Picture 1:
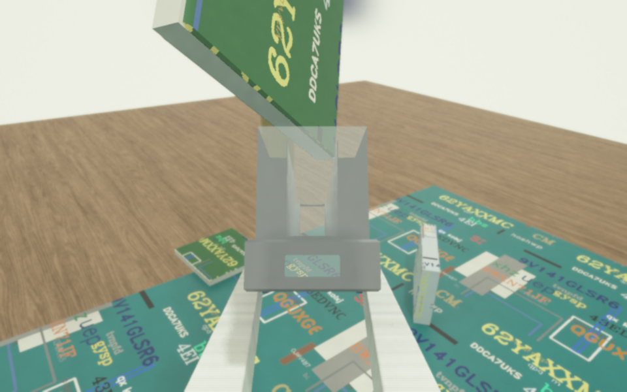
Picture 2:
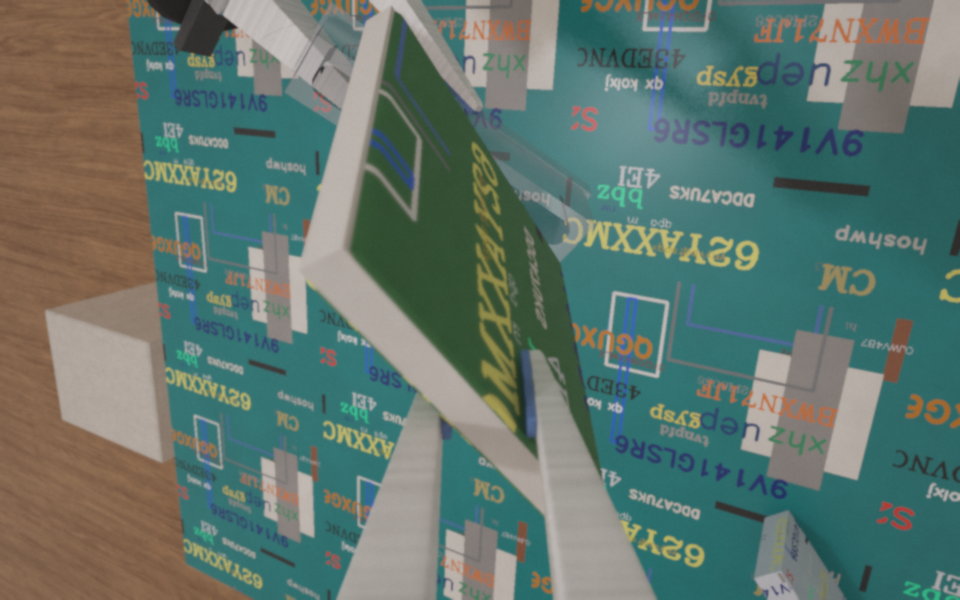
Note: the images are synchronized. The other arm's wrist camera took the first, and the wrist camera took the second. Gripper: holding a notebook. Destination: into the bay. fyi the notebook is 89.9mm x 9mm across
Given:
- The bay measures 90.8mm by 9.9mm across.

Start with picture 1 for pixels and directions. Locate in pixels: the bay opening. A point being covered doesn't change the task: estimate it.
(312, 182)
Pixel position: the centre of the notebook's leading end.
(270, 114)
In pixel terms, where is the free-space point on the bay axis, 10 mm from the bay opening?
(312, 148)
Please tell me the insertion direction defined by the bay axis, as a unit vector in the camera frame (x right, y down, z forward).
[0.00, 0.99, -0.17]
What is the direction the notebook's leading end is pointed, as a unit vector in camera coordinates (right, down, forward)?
[-0.07, 0.97, -0.23]
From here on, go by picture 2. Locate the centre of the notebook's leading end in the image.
(478, 164)
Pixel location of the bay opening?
(450, 163)
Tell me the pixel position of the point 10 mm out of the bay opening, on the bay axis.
(450, 178)
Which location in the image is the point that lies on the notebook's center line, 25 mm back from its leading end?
(481, 218)
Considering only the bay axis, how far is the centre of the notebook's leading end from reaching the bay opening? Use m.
0.0210 m
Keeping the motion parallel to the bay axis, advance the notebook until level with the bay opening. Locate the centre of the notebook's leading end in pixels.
(477, 132)
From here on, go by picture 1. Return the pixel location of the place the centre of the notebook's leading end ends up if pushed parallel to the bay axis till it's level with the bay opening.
(269, 182)
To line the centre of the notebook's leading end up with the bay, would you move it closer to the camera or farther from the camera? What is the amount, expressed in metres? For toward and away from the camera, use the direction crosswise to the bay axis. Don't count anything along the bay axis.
0.0014 m closer
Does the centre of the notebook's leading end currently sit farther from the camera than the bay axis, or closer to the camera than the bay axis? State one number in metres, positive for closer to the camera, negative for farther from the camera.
-0.0014
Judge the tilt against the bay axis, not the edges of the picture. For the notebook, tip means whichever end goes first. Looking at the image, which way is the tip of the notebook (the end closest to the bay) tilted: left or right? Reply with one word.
left
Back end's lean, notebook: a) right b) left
a
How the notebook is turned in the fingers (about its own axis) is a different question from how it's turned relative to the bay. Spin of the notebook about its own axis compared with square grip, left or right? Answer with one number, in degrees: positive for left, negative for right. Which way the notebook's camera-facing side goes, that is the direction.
-28
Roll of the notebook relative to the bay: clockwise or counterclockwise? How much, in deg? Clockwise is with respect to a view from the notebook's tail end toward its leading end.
24° clockwise
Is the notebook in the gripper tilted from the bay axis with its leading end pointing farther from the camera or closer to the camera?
closer
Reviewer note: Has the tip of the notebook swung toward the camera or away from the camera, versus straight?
The tip has swung 4° toward the camera.
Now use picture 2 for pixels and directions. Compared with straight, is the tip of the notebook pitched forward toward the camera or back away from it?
The tip is pitched forward toward the camera.
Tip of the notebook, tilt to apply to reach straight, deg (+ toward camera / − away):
-5°
